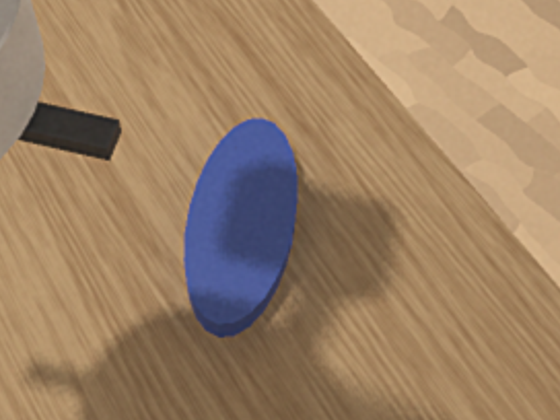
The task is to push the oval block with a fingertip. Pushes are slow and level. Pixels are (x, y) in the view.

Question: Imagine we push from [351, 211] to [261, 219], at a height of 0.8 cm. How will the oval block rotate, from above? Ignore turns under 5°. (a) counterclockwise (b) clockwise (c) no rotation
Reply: c
